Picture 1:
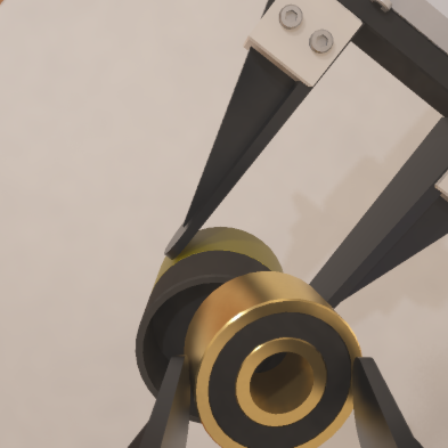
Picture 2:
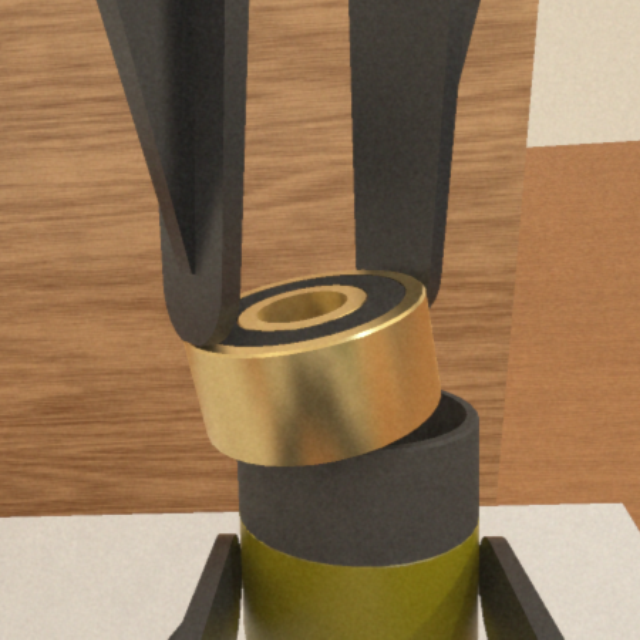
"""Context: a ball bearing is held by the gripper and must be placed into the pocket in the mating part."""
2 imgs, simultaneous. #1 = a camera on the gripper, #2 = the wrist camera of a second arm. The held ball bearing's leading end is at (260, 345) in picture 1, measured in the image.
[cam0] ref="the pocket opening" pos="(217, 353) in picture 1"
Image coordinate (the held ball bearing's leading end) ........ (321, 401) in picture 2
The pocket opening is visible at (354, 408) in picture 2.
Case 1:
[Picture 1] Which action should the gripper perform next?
Swing the ball bearing's tail end 12.9° to the left, pivoting on its leading end. Shift the ball bearing 8.7 mm to the left and 3.7 mm further from the camera. Then guide it straight in.
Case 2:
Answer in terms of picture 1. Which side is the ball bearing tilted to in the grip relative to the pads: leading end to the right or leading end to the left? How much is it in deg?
Left, 14.8°
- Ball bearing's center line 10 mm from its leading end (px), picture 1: (276, 373)
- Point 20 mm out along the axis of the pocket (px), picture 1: (213, 417)
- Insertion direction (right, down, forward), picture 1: [0.03, -0.18, 0.98]
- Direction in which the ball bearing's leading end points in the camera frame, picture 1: [-0.19, -0.16, 0.97]
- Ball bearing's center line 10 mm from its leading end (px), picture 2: (306, 329)
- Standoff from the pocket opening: 3.5 mm
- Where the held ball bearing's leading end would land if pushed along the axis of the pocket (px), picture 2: (322, 427)
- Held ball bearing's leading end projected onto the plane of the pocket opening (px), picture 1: (260, 336)
